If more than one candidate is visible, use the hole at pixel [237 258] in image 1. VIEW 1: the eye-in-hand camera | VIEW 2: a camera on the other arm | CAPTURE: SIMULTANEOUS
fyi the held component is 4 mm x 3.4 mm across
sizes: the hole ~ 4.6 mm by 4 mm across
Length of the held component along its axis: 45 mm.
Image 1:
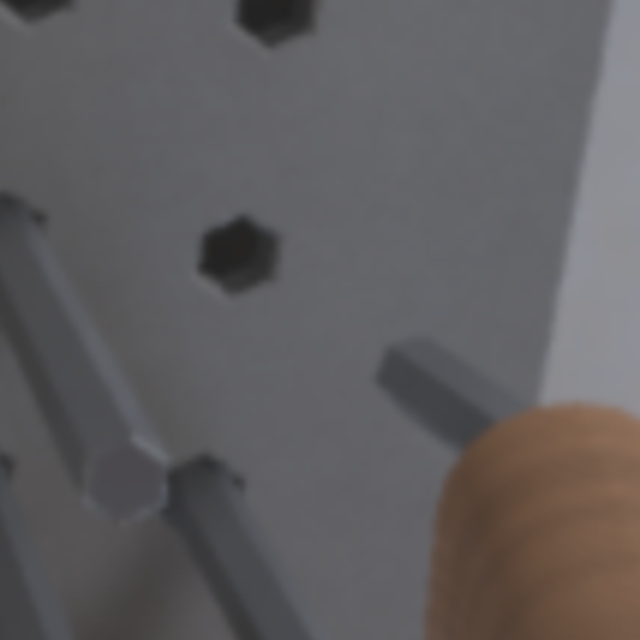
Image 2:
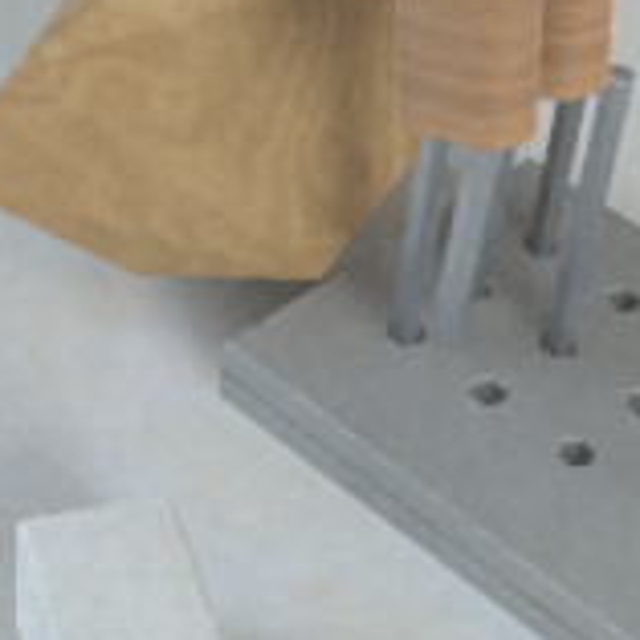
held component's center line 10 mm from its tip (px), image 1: (476,419)
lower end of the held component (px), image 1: (410,371)
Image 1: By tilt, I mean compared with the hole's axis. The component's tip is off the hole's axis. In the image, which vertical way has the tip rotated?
Down
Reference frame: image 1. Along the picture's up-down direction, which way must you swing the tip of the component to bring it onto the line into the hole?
Upward
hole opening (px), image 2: (489,390)
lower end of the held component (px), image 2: (445,340)
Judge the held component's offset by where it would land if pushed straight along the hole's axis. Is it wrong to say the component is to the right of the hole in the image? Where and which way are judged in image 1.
No
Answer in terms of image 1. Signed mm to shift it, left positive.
7 mm
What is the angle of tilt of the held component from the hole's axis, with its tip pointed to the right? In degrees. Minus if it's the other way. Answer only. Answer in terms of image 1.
-4
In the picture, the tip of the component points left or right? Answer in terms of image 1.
left
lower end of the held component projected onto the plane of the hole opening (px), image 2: (433,406)
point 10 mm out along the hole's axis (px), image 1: (277,307)
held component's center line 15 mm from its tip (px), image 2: (465,248)
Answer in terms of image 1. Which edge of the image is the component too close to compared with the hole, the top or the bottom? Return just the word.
bottom
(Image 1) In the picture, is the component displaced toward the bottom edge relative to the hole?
Yes
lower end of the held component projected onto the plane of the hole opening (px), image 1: (359,315)
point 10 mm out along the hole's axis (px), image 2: (501,329)
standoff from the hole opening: 11 mm
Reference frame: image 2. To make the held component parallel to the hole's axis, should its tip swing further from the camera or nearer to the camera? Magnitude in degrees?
nearer, 5°
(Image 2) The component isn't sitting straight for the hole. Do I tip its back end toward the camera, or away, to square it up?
Away
